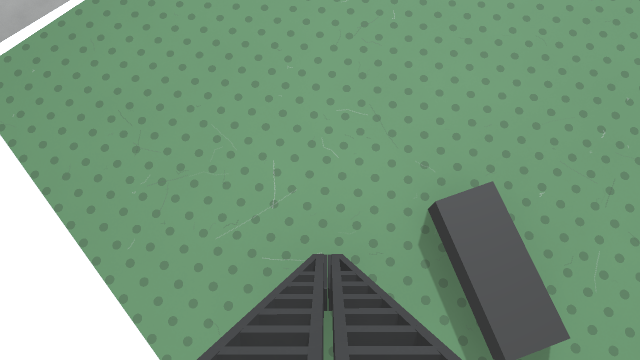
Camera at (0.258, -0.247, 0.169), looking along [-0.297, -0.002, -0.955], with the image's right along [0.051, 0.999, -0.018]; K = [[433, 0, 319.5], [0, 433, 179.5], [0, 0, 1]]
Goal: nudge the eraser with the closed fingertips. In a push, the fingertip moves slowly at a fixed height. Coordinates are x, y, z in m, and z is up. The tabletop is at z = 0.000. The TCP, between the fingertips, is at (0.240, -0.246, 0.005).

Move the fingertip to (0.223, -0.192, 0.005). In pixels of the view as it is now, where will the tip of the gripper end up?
(467, 209)

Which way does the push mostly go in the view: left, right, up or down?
right

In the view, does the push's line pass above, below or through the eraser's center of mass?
Above it

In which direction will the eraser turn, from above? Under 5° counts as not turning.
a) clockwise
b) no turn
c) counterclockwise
a
